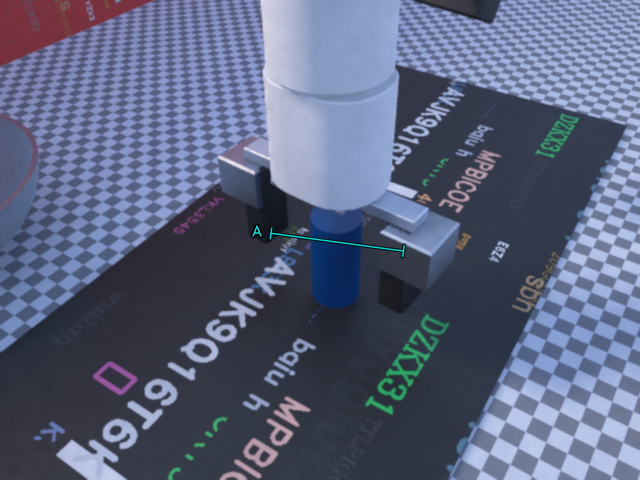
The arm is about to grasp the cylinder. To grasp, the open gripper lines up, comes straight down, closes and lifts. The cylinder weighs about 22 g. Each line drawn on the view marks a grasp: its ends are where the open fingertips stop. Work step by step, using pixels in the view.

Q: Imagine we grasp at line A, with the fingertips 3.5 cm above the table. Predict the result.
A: Open fingertips: (271, 233) and (403, 251)
Way in: clear.
The fingers overlap it by 1.6 cm from their tips.
Width at the pads: 2.4 cm
Once gripped, the pads press on it head-on.
Weight: about 22 g
Center of mass: (335, 255), 0.0 cm horizontally from the middle of where it's gripped
The pads can hold that.
Answer: It's held firmly, and lifts cleanly.
